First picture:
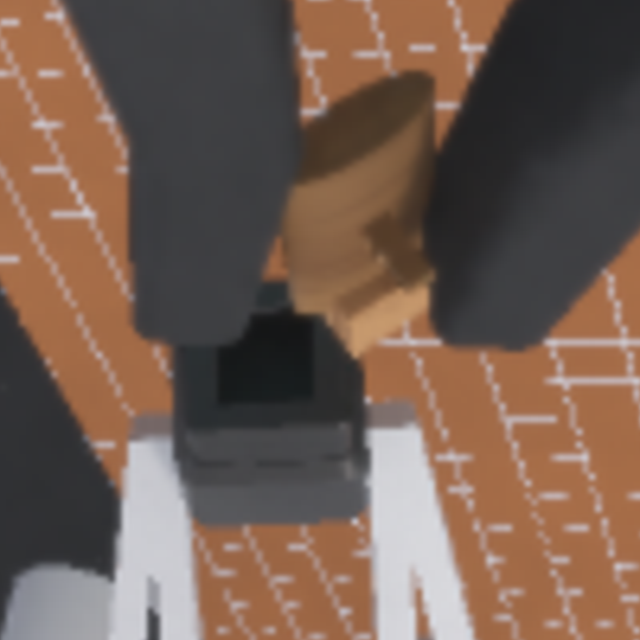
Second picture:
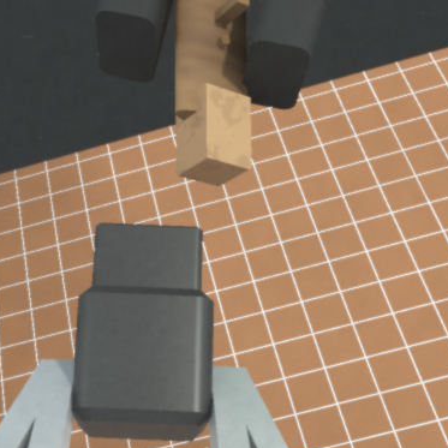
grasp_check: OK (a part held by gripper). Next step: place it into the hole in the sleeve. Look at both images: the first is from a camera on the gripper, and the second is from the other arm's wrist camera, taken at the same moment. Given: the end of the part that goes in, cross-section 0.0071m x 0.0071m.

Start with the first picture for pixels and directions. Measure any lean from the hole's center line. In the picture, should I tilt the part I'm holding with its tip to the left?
Yes
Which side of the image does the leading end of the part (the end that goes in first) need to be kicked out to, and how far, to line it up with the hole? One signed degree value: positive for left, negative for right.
2°
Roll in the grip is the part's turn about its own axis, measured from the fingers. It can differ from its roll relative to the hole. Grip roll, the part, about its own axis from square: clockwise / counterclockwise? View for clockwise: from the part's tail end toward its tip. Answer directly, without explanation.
counterclockwise
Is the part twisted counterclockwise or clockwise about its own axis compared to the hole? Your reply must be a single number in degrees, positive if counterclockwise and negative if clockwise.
+31
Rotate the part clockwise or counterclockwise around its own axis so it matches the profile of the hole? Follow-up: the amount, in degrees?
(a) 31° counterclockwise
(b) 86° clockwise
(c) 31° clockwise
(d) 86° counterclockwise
c
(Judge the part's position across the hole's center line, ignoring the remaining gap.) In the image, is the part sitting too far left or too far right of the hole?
Right
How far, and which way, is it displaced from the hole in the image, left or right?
8.1 mm right
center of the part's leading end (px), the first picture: (366, 294)
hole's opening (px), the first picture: (262, 354)
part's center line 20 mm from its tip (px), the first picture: (358, 205)
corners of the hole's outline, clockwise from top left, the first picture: (211, 311), (308, 306), (314, 397), (216, 402)
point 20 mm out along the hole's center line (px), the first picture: (251, 262)
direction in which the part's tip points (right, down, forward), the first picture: [0.21, 0.34, 0.92]
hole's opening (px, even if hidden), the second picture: (148, 243)
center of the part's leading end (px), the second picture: (213, 172)
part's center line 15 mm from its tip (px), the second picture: (212, 67)
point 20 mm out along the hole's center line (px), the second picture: (154, 103)
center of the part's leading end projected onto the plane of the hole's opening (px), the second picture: (211, 248)
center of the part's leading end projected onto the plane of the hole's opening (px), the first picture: (365, 341)
